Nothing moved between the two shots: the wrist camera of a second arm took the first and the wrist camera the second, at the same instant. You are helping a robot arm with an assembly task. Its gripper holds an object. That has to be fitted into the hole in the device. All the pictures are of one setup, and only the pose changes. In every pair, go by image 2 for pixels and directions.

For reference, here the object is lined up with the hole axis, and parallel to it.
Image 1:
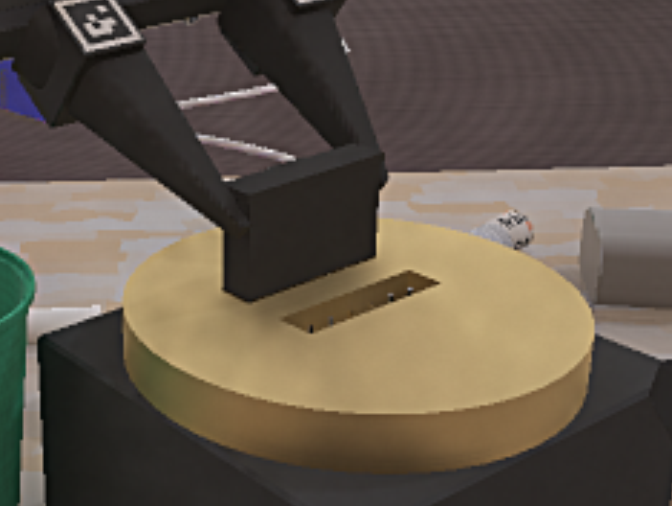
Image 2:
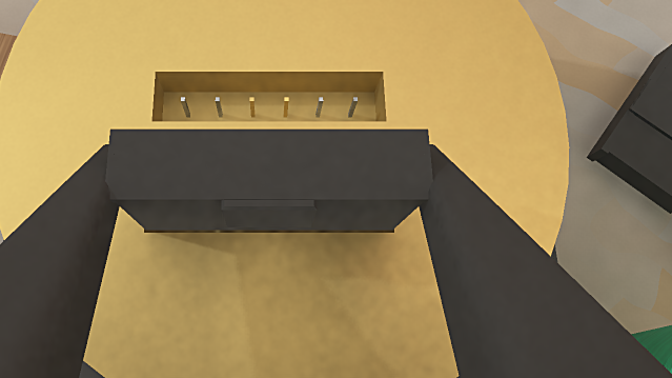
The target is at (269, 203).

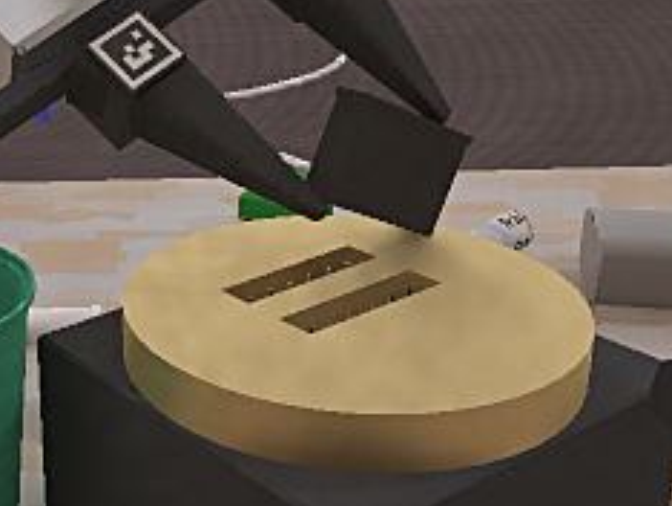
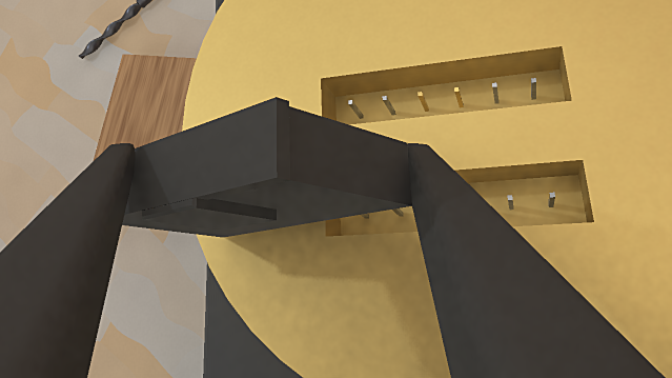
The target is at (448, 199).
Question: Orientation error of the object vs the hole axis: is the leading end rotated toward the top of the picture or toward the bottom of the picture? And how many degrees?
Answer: 0°
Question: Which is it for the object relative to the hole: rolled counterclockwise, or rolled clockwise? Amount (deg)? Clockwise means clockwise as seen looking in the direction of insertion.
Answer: 0°
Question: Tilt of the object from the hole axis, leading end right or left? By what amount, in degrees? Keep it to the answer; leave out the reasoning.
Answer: right, 27°

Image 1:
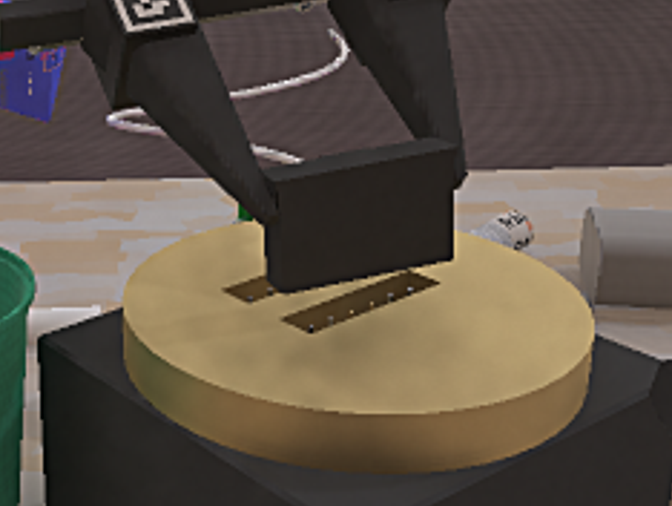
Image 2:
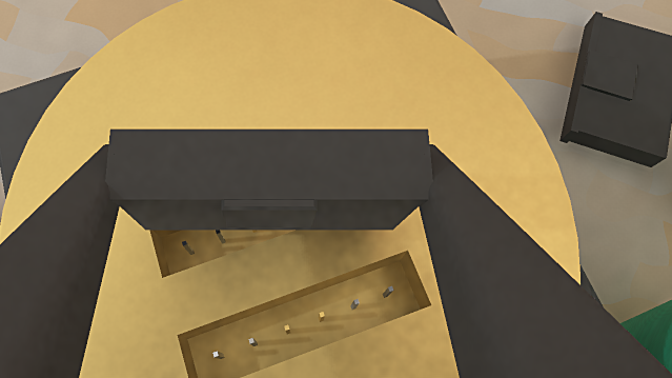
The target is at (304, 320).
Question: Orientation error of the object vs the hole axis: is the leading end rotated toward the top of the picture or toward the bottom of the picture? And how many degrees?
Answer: up, 3°
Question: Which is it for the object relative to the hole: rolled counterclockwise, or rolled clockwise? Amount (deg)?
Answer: clockwise, 19°
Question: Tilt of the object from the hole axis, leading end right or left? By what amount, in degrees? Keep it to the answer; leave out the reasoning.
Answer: left, 3°
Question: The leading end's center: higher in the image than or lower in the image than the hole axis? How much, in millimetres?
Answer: higher, 17.0 mm

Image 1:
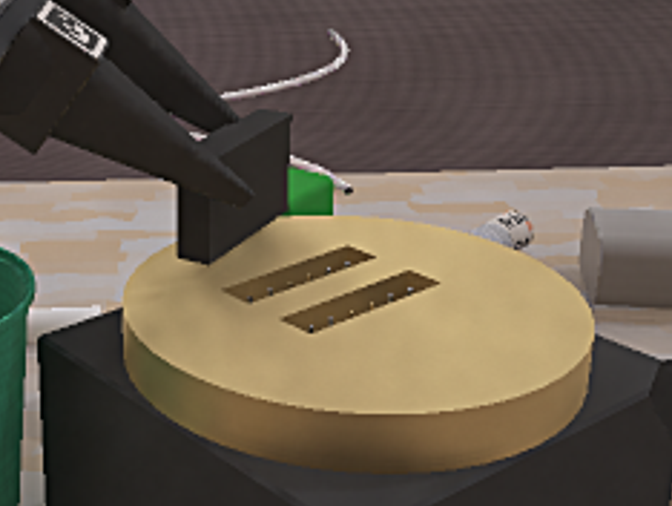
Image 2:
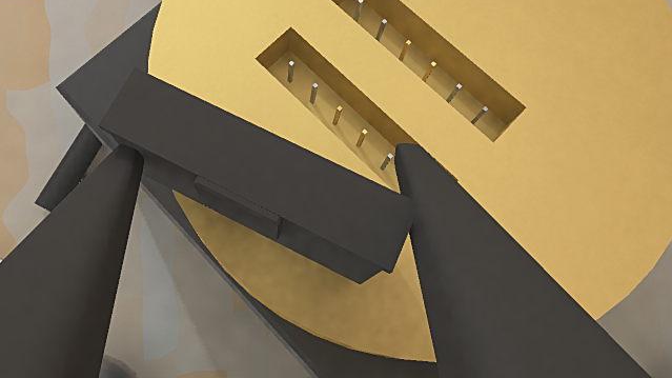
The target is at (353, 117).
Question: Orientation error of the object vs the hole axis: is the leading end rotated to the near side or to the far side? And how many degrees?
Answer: 0°
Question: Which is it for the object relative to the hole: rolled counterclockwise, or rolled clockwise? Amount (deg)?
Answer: counterclockwise, 19°
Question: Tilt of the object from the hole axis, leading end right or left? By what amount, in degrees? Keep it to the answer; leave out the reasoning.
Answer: 0°
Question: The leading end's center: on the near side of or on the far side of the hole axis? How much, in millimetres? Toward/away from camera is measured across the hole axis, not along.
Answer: near side, 18.6 mm

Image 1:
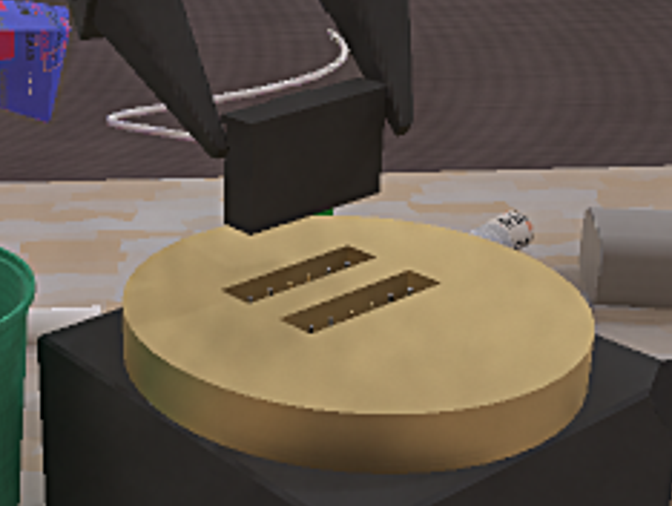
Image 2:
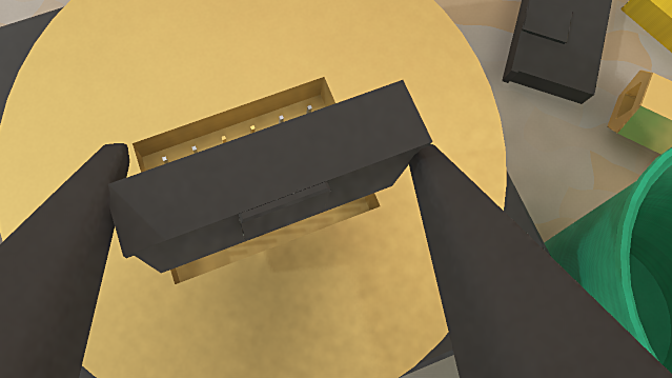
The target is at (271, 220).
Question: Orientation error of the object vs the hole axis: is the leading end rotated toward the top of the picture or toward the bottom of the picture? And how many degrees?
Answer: 0°
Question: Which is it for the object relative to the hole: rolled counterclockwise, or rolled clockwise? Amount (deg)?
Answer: 0°
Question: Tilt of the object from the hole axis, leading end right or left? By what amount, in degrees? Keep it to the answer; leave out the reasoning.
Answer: 0°
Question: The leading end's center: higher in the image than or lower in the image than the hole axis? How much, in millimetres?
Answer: 0.0 mm
